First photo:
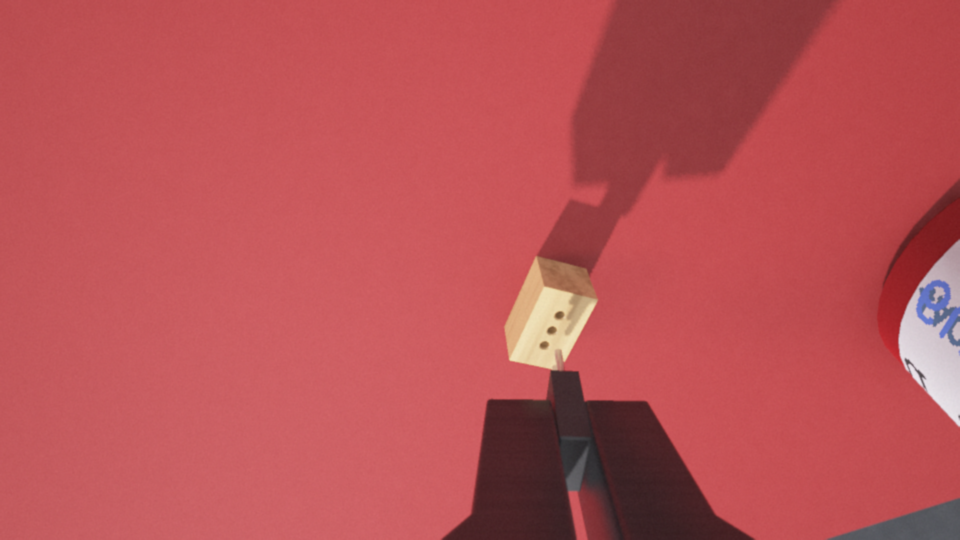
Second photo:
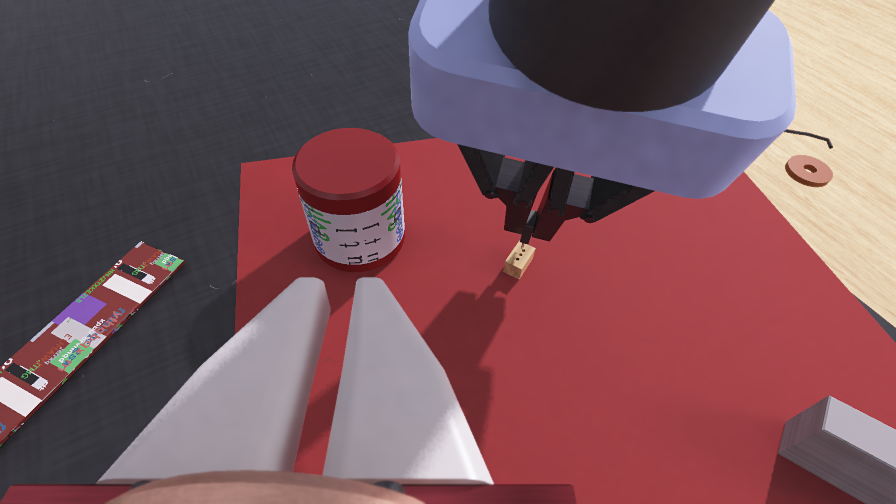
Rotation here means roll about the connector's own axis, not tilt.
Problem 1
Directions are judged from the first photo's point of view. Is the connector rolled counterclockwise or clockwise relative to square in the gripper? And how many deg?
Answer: clockwise, 2 degrees
